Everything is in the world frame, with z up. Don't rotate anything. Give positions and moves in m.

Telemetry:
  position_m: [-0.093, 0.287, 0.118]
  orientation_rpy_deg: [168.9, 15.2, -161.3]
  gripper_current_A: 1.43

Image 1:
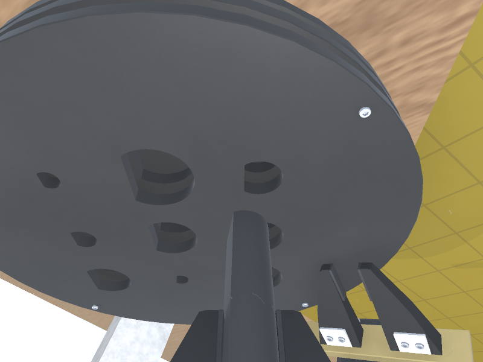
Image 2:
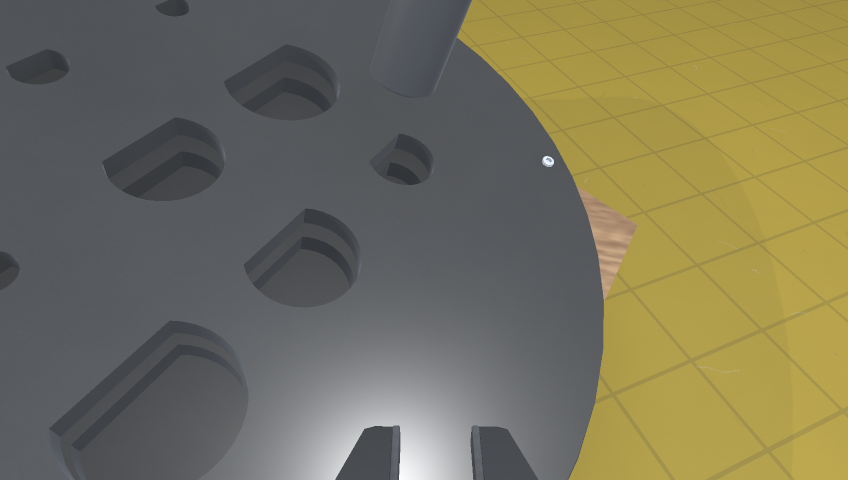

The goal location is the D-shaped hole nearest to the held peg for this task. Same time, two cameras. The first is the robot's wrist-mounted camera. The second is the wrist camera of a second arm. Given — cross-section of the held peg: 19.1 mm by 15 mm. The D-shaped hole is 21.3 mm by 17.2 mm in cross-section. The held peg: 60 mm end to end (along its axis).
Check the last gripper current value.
1.43 A
